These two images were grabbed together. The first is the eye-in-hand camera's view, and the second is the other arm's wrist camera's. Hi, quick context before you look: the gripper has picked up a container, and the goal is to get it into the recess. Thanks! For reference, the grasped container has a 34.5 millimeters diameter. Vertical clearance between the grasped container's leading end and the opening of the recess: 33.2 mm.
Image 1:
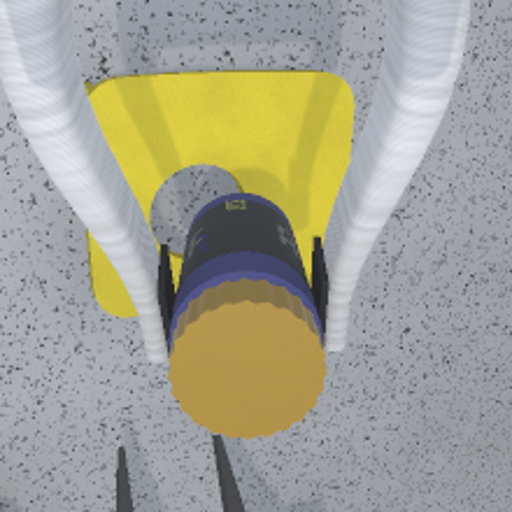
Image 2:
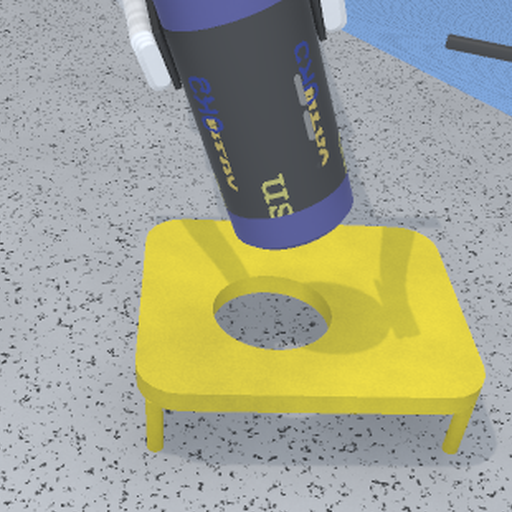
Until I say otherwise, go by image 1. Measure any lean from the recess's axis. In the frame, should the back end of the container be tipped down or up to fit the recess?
down
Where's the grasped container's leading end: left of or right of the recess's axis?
Right
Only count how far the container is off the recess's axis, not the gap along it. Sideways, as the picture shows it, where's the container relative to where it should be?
Too far right
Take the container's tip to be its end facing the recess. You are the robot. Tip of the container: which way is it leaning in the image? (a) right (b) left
a
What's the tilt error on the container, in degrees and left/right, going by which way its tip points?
20° right
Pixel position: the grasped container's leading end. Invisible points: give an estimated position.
(240, 242)
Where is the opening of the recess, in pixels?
(199, 213)
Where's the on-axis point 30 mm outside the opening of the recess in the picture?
(227, 239)
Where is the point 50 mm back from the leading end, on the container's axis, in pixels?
(243, 303)
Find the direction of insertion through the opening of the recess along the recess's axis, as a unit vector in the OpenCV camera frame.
[-0.41, -0.54, 0.74]
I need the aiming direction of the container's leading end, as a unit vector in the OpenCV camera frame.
[-0.06, -0.54, 0.84]
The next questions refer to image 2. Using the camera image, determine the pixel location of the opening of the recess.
(272, 310)
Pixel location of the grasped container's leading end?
(294, 218)
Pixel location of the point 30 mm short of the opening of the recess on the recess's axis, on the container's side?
(281, 227)
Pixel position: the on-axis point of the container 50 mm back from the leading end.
(242, 39)
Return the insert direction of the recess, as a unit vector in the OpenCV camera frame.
[-0.08, 0.72, 0.69]
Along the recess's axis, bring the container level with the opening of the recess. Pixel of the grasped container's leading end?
(283, 311)
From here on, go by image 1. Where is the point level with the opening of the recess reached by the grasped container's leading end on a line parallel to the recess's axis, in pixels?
(207, 212)
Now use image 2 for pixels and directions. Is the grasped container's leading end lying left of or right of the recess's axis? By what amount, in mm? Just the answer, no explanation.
Right, 3.3 mm
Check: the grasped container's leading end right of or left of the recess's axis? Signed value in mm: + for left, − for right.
-3.3
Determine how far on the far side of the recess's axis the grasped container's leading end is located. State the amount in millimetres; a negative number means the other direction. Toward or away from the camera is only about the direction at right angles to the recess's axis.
+0.3
